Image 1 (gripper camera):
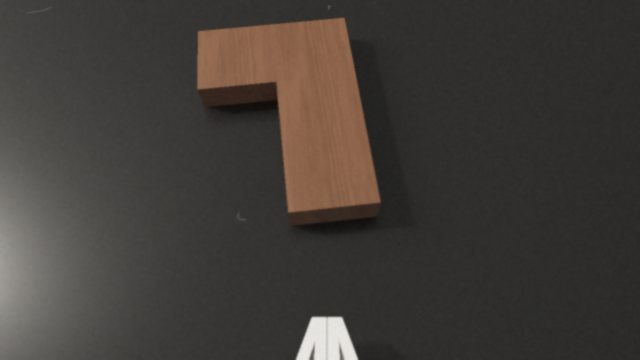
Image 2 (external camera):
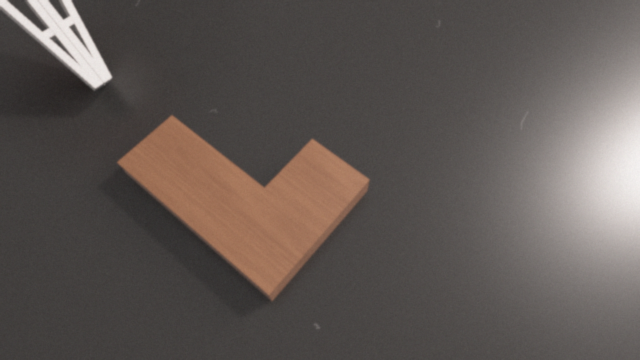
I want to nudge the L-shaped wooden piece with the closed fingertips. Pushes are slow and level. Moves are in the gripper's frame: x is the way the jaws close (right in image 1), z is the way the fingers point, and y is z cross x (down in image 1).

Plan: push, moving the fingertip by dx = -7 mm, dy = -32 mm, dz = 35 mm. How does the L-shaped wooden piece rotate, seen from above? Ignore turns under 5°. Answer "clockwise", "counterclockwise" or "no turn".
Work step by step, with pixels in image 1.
The push goes from (326, 342) to (305, 187).
In image 1, it goes mostly up.
The center of mass is at (297, 99).
The push's line passes through the center of mass.
Pushing up, through the center of mass, slides it with almost no turn.
Answer: no turn

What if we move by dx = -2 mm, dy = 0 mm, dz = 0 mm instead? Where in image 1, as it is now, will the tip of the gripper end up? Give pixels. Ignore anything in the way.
(320, 342)
